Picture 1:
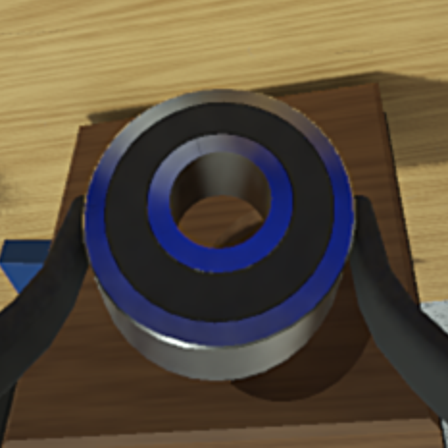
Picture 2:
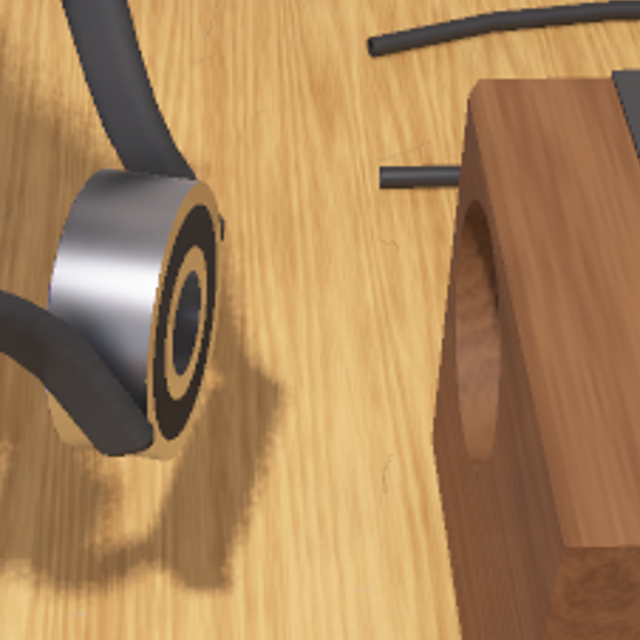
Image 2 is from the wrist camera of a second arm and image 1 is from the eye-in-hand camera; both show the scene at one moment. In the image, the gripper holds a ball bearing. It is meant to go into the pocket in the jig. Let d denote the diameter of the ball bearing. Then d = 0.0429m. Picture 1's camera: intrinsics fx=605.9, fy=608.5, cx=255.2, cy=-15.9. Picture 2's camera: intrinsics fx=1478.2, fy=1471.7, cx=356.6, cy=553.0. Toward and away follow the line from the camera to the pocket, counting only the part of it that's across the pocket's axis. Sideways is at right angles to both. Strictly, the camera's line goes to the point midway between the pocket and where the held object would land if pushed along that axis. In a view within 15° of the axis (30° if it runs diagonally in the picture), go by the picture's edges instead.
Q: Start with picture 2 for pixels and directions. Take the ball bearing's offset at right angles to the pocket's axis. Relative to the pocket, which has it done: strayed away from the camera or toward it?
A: toward
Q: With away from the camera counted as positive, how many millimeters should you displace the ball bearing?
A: 6 mm
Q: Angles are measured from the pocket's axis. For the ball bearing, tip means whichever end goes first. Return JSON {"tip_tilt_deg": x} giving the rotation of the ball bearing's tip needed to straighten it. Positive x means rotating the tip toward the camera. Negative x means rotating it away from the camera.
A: {"tip_tilt_deg": -12}
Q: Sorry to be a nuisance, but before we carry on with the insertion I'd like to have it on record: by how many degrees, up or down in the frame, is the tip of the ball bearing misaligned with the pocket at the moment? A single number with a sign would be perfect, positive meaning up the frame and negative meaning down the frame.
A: -10°
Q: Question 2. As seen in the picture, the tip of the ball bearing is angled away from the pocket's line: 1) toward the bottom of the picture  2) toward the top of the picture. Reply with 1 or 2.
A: 1
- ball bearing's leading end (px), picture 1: [221, 238]
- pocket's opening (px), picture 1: [283, 291]
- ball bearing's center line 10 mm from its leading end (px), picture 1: [220, 212]
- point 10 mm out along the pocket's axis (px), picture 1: [274, 274]
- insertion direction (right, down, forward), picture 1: [0.24, 0.70, 0.67]
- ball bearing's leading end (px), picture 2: [186, 323]
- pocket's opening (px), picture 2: [475, 338]
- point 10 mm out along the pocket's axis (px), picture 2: [413, 340]
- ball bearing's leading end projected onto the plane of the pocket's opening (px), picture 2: [481, 315]
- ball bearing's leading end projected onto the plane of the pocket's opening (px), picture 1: [276, 322]
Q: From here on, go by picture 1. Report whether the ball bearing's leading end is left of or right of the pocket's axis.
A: left
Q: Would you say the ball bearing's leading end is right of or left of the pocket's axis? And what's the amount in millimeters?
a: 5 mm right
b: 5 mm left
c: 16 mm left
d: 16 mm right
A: b
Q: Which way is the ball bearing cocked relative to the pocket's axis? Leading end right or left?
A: left
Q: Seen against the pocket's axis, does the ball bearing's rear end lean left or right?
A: right
